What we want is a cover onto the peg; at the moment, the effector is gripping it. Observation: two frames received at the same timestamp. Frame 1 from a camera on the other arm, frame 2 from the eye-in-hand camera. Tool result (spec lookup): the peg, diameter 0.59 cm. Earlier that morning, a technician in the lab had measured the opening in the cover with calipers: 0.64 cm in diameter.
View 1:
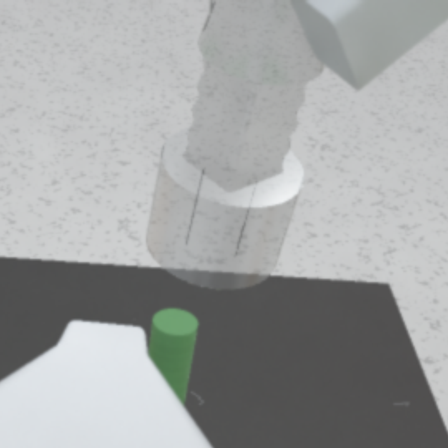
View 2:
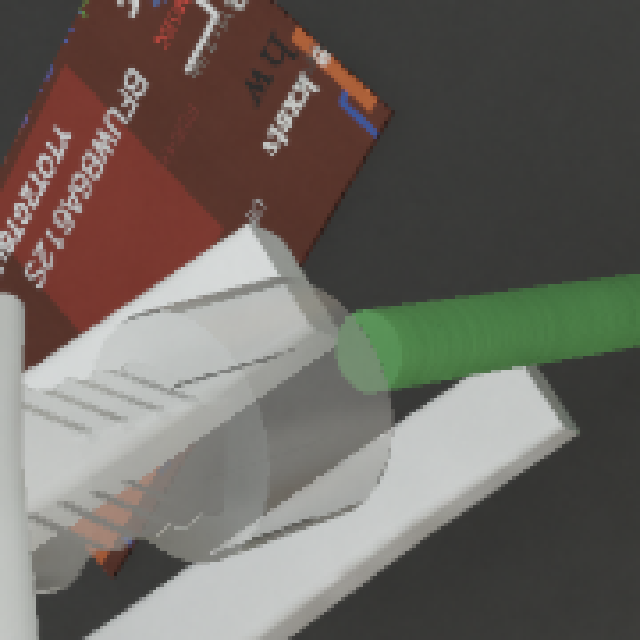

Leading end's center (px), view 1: (211, 247)
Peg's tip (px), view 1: (175, 321)
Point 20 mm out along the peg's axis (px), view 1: (197, 177)
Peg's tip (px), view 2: (368, 351)
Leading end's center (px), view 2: (300, 396)
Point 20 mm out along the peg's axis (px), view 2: (174, 381)
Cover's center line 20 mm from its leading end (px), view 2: (75, 468)
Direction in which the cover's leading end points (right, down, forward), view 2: [0.78, -0.15, 0.61]
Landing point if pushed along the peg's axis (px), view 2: (399, 380)
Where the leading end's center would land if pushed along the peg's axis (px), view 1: (199, 319)
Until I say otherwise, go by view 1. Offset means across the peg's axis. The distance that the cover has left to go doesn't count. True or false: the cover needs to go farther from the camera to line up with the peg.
False
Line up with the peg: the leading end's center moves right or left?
Left
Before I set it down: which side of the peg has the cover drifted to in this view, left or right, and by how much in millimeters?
Right, 3.0 millimeters
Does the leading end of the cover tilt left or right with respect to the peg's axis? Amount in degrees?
Left, 4°
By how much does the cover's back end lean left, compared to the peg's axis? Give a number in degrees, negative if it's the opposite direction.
-4
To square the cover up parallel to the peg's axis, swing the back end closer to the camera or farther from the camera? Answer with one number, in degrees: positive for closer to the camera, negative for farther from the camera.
-6
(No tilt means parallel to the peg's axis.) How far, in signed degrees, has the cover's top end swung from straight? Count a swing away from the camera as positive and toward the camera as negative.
-6°
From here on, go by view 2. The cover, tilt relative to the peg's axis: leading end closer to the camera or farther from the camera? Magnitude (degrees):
Closer, 5°
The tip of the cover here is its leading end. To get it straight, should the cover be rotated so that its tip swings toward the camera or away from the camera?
Away from the camera
